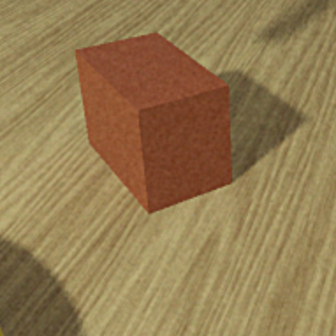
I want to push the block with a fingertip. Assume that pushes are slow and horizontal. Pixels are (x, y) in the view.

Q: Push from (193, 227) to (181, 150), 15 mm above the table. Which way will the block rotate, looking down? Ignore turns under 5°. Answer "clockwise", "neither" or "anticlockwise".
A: anticlockwise

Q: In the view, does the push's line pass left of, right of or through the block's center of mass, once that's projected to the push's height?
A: Right of it

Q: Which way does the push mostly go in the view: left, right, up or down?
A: up
